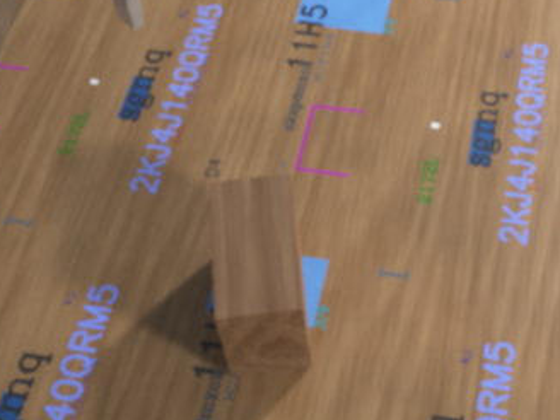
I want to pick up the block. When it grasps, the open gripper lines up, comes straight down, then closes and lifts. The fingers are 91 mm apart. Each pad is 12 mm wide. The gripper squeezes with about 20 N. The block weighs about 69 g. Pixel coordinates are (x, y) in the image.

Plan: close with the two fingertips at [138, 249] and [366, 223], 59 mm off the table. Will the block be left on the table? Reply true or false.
true
